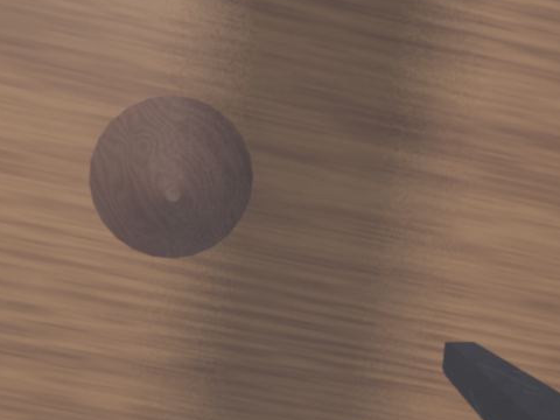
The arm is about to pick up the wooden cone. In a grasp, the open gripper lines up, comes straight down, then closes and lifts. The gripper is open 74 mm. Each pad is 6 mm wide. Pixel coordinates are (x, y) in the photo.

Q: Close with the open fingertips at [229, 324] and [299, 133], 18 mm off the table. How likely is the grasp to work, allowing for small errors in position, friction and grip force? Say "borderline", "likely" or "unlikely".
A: unlikely
